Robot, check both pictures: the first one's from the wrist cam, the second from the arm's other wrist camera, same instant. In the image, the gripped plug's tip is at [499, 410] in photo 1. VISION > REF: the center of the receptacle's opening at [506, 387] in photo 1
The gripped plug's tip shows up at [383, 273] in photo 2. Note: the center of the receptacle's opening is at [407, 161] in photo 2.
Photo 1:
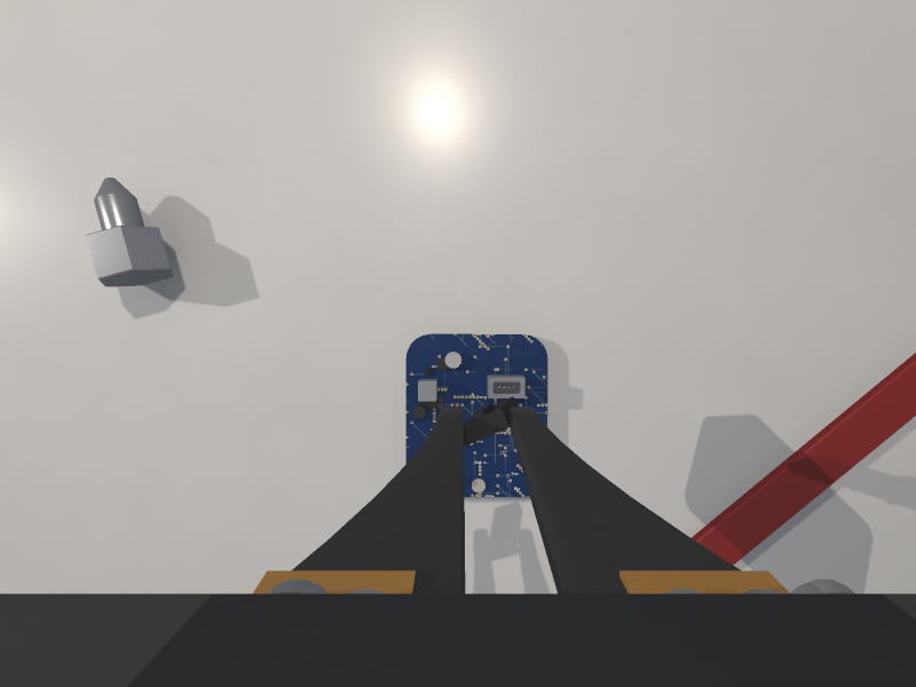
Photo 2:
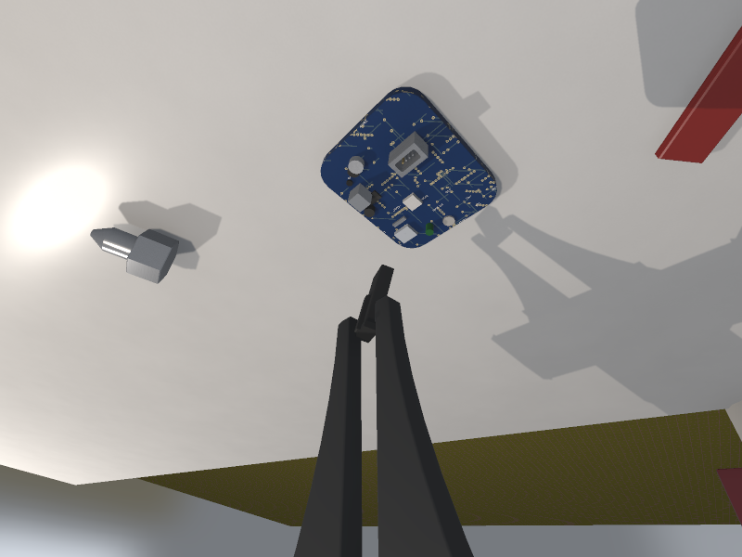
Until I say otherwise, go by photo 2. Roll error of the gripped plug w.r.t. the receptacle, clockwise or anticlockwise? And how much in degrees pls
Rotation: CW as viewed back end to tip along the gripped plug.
Anticlockwise, 26 degrees
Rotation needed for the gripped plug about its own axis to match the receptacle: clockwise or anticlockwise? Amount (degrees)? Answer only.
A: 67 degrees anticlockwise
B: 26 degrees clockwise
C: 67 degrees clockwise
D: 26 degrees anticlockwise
B
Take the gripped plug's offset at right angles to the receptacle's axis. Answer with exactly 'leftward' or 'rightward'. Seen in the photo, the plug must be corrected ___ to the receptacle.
rightward
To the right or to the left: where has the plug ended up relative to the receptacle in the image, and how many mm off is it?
To the left, 5.3 mm
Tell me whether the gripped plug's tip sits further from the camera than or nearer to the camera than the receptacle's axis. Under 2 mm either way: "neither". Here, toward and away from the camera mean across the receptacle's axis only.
Further
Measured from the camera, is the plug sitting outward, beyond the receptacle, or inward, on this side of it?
Outward
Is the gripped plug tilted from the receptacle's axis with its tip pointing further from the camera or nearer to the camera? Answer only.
Nearer
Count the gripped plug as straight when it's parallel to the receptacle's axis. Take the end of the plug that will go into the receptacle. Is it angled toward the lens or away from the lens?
Toward the lens
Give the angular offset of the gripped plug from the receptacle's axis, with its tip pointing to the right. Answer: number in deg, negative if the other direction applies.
8
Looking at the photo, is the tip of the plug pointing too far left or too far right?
It's pointing too far right.
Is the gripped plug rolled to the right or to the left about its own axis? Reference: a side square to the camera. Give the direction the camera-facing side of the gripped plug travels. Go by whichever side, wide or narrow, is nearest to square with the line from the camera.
Right
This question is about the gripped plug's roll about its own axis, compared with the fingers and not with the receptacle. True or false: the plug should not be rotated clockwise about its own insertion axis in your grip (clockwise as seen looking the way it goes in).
False
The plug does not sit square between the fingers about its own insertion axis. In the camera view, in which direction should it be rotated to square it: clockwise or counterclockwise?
Clockwise
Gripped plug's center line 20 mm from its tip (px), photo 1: [485, 424]
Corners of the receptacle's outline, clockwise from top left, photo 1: [493, 381], [520, 381], [520, 393], [493, 393]
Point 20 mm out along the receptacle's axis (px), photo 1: [510, 393]
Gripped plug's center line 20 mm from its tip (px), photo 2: [368, 325]
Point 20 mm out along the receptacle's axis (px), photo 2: [405, 187]
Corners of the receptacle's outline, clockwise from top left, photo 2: [394, 165], [413, 148], [421, 156], [402, 172]
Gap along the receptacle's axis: 64.9 mm
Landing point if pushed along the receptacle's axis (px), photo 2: [395, 169]
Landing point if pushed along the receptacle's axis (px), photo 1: [490, 385]
